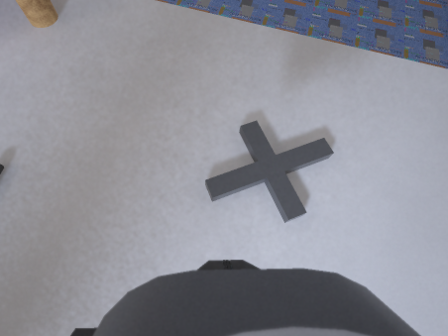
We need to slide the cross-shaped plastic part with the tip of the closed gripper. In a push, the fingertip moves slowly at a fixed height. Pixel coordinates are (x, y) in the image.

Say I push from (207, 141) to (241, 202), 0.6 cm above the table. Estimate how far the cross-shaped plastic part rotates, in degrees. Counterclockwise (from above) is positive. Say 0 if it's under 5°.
32
